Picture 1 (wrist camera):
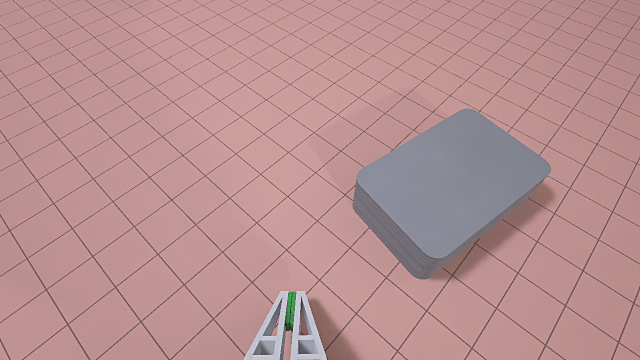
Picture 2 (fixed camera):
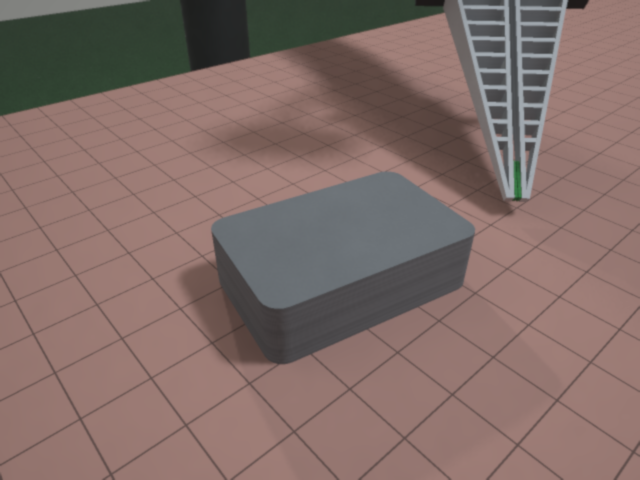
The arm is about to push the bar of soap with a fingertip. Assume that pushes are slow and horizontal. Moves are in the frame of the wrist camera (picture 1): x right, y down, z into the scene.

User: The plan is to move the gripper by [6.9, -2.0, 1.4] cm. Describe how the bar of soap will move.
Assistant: It slides, and turns counterclockwise by about 20° (seen from above).
